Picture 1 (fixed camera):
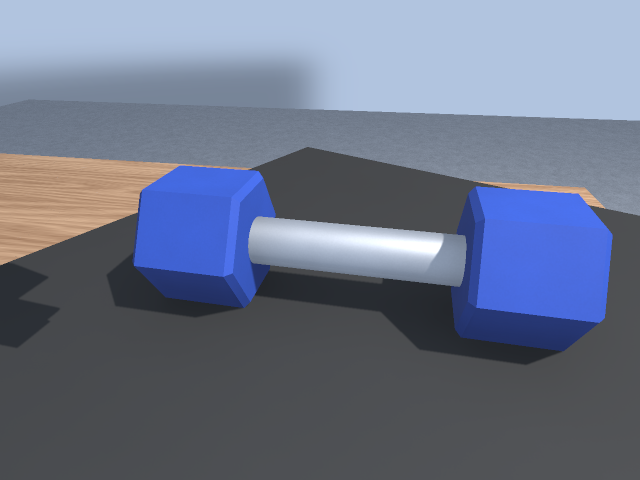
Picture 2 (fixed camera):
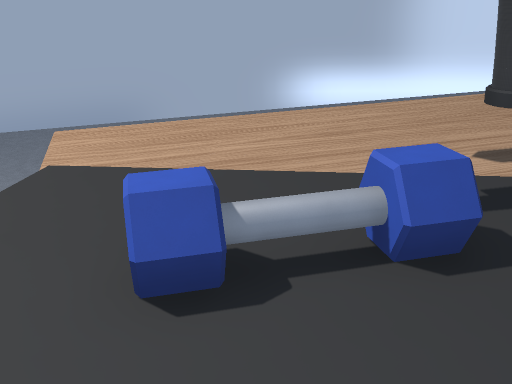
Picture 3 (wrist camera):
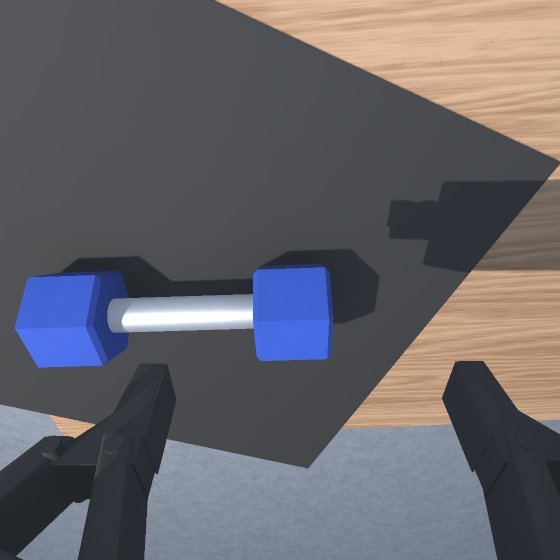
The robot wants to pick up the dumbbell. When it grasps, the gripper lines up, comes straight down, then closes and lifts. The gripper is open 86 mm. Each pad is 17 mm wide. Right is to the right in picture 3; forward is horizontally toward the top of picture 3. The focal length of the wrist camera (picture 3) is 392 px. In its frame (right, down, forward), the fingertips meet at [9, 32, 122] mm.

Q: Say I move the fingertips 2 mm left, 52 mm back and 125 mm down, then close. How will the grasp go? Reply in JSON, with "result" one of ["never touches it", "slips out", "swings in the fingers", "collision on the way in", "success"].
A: {"result": "slips out"}

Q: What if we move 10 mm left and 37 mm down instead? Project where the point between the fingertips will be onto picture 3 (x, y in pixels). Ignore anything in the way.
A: [278, 305]

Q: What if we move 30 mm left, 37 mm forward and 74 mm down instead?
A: [228, 177]

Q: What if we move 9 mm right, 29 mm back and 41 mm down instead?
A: [321, 350]

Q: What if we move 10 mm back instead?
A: [308, 400]
